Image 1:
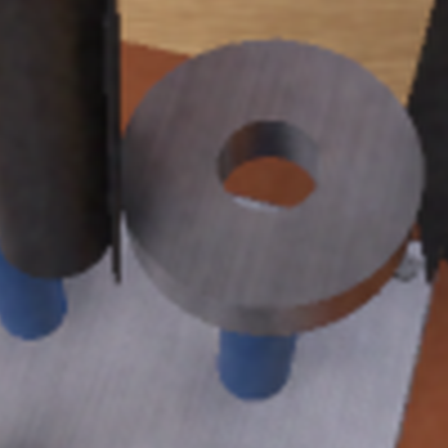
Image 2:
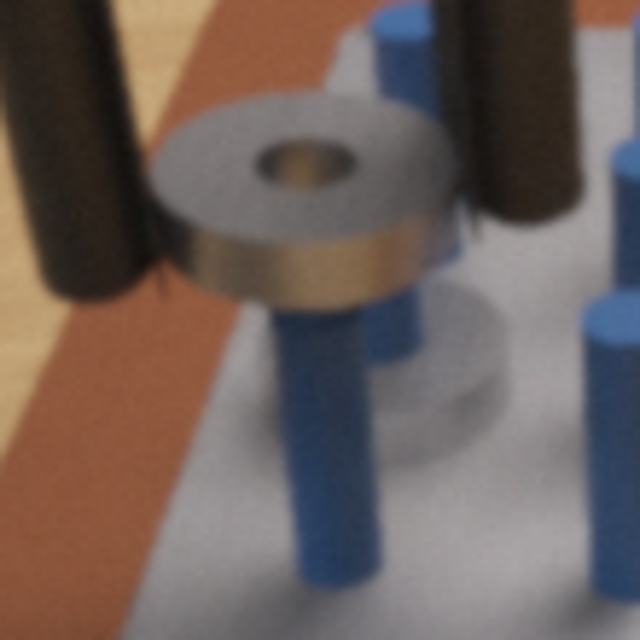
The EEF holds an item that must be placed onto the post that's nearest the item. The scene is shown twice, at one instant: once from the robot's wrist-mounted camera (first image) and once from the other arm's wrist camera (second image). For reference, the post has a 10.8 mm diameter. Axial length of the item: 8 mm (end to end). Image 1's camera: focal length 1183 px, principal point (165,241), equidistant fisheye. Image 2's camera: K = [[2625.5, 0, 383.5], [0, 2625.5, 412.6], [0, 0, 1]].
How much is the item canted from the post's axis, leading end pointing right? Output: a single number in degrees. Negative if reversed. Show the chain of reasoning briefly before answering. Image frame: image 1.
Leading end at (270,200)
10 mm back along its center line: (269,156)
If it were straight, that would be at (274,155)
The difference has a component of 4.6 px left
At about 9.55 px/mm, that's 4.6 / 9.55 = 0.5 mm
Its upper end leans asin(0.5 / 10) = 3° that way, so its leading end points right
So: 3
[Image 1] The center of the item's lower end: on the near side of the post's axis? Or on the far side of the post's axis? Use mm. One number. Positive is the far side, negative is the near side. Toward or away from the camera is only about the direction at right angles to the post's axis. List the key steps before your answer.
Image 1: leading end at (270,200), post at (266,265)
Image 2: leading end at (308,229), post at (315,307)
Let g be the gap along the axis, d the offset away from image 1's camera, and s the offset to the right in image 1
s ≈ -0.3 mm
In image 1 it looks 7.2 mm out along the axis: 0.42 g + 0.91 d = 7.2
In image 2 it looks 8.4 mm out along the axis: 0.84 g - 0.54 d + 0.04 s = 8.4
Solving: g = 11.6 mm, d = 2.5 mm
So: 2.5
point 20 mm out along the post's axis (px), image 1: (274,184)
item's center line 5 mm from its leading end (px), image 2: (306,189)
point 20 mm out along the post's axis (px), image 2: (299,150)
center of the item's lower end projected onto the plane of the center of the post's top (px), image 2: (317,319)
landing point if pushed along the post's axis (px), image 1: (265,245)
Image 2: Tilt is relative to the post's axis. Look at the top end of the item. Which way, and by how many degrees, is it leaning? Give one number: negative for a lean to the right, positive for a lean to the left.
-3°
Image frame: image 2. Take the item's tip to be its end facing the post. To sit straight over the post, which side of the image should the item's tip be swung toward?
Right
